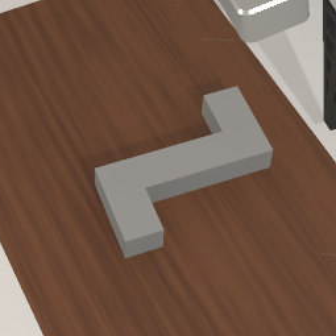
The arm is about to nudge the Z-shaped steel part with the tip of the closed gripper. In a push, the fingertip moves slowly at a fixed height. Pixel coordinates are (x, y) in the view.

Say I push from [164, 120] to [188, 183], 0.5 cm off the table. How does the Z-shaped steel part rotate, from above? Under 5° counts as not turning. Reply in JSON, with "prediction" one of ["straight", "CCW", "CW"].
{"prediction": "straight"}
